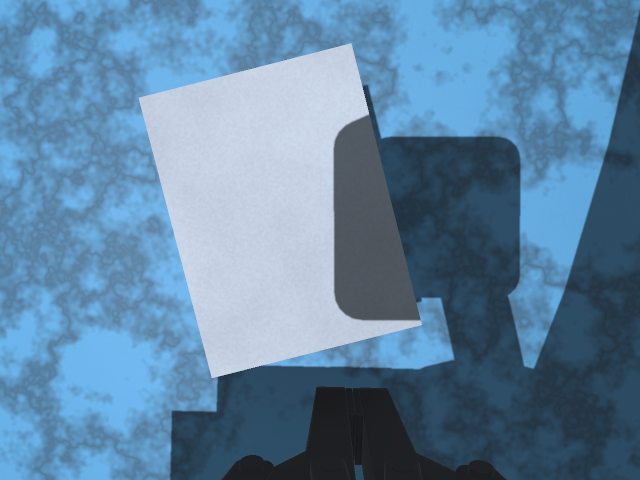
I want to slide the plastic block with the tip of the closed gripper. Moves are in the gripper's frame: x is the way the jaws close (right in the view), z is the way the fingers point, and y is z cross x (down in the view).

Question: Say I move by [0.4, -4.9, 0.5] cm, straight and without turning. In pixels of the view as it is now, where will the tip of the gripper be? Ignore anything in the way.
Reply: [370, 231]

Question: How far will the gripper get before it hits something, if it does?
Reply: About 1.6 cm

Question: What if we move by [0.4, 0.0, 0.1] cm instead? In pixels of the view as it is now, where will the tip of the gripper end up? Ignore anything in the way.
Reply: [365, 410]
